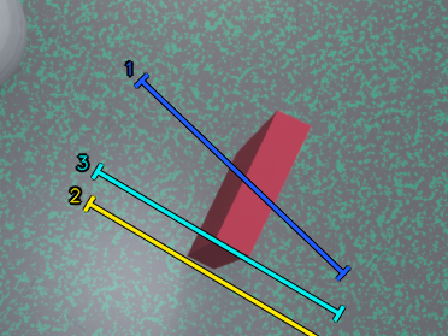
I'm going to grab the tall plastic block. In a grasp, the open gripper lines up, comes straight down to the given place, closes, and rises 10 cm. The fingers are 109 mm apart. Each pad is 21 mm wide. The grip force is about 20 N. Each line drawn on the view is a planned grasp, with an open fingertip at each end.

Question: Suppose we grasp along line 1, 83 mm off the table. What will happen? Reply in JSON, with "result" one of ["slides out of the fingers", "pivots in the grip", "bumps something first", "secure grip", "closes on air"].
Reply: {"result": "secure grip"}
